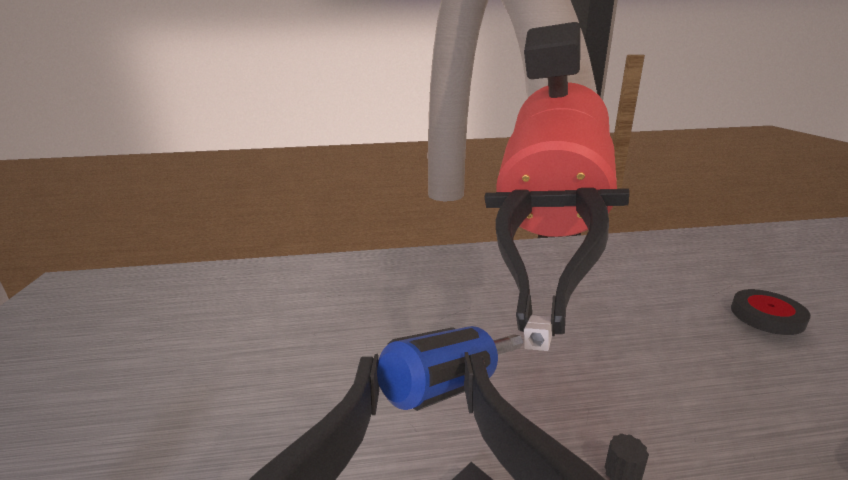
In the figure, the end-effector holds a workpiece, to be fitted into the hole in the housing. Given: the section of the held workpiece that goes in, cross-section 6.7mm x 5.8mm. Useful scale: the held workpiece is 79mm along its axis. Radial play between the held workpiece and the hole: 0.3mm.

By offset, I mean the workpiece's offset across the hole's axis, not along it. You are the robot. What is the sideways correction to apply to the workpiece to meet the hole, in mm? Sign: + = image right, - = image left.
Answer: +7.3 mm
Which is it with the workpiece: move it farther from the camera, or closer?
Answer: Move it closer to the camera, 3.0 mm.
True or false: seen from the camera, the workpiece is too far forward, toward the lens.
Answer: False
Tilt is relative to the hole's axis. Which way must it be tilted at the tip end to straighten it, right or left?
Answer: left
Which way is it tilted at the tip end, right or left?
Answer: right
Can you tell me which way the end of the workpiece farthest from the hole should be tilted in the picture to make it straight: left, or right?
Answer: Right
